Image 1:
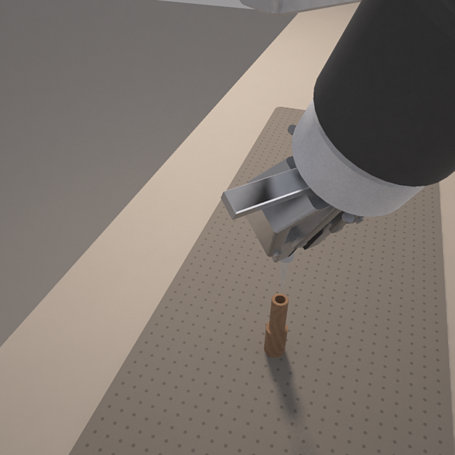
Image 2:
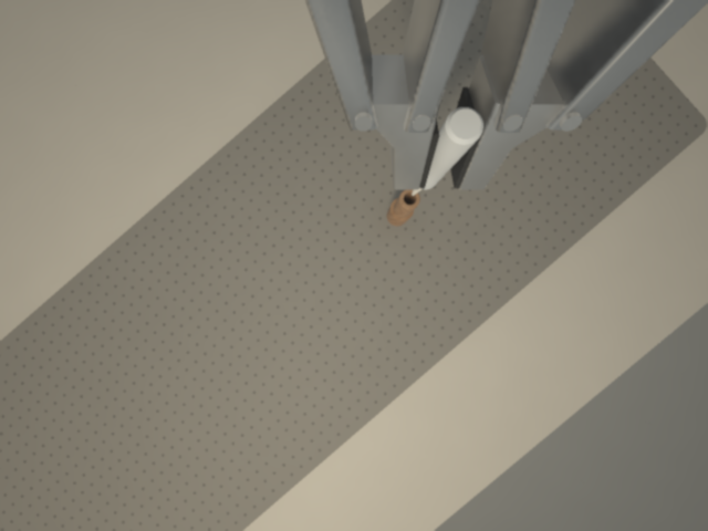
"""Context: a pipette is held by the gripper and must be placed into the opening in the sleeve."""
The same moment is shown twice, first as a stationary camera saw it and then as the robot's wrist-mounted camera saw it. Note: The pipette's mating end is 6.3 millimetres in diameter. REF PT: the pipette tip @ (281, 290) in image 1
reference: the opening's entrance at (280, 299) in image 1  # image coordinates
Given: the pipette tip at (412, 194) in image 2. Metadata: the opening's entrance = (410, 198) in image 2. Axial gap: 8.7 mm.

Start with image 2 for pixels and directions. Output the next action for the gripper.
It's lined up and straight, so push it straight in.
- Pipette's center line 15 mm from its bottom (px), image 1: (283, 273)
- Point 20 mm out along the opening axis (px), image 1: (282, 277)
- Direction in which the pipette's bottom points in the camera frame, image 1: [-0.01, 0.78, 0.63]
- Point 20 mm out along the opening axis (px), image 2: (417, 189)
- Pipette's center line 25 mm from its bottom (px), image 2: (423, 180)
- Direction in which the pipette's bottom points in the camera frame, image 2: [0.01, 0.01, 1.00]
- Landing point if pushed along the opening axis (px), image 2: (410, 198)
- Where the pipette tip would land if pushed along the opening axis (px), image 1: (280, 299)
